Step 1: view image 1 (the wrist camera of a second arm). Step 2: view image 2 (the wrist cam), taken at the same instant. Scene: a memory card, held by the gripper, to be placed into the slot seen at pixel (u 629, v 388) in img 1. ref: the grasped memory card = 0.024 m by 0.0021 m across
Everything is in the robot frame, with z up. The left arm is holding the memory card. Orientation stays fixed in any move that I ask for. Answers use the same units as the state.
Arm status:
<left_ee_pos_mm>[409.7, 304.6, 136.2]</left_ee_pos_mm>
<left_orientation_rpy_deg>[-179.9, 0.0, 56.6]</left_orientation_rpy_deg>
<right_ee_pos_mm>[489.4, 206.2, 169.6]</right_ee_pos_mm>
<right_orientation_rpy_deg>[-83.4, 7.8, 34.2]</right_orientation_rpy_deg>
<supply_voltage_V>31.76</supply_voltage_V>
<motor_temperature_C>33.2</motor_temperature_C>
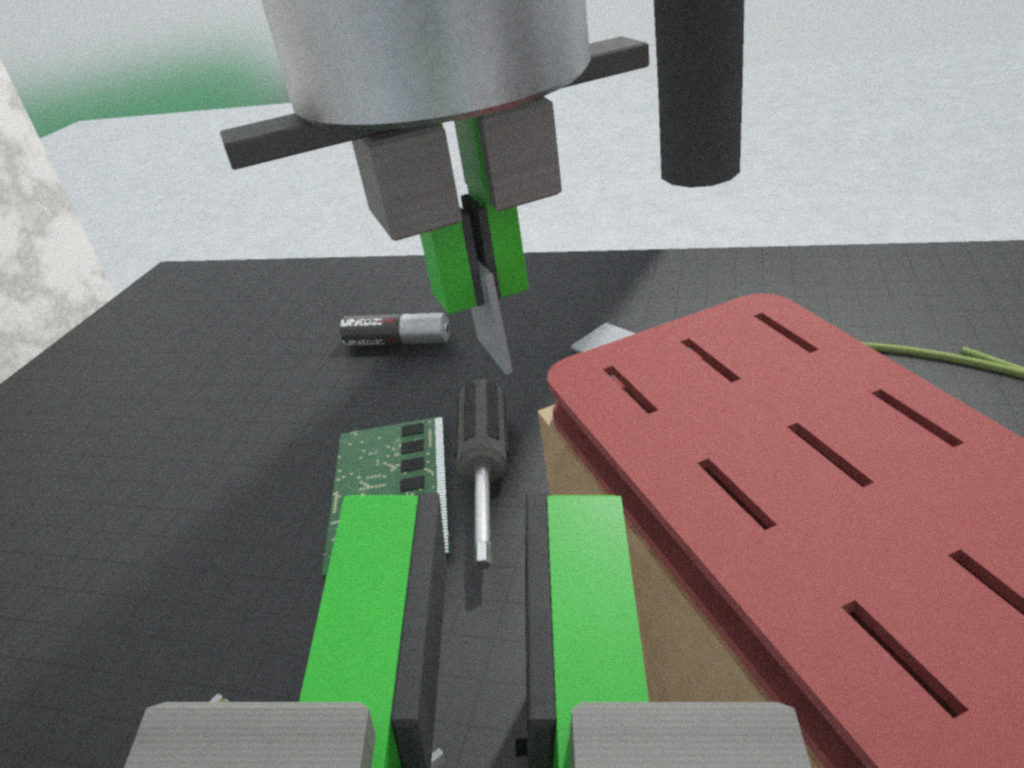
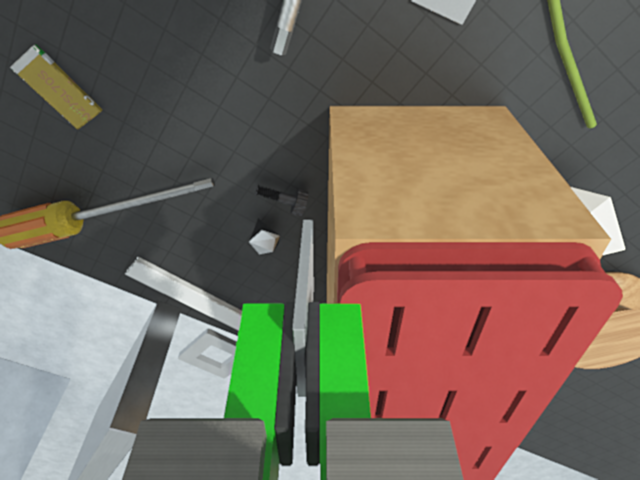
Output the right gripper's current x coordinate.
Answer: 489.4 mm
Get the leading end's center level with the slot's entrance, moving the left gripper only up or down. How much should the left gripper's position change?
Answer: [0.0, 0.0, -1.9]
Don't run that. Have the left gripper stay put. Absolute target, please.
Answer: [409.7, 304.6, 136.2]
